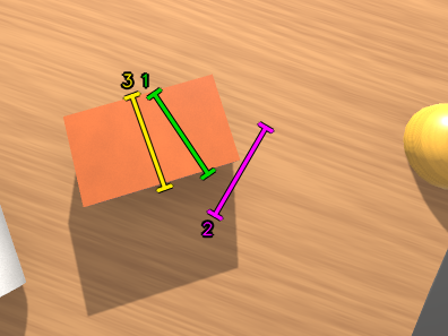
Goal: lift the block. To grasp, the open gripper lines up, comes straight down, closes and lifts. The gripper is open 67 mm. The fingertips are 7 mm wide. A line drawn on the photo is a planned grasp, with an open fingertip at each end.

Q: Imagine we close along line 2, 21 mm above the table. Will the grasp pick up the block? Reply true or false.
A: false
